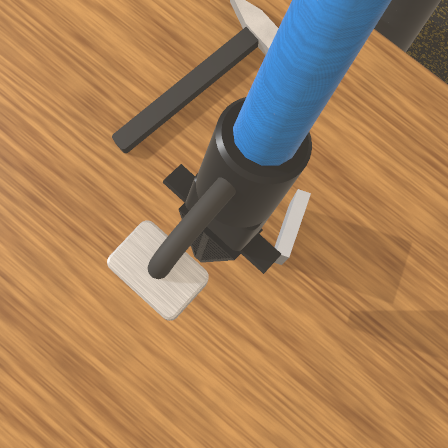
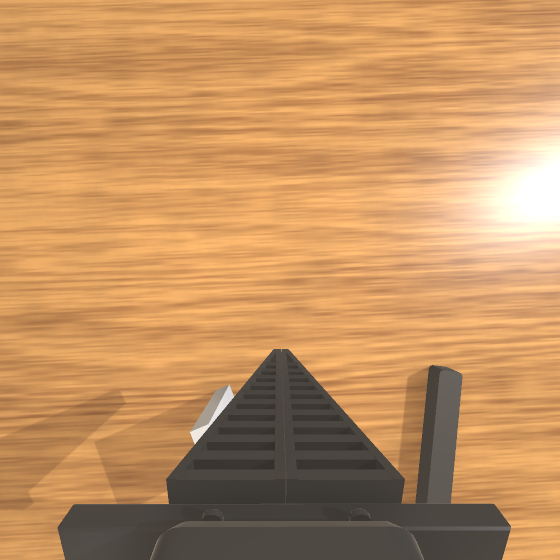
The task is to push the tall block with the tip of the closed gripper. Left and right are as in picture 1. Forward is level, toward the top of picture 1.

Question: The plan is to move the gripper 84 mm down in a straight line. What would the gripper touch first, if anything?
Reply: Nothing
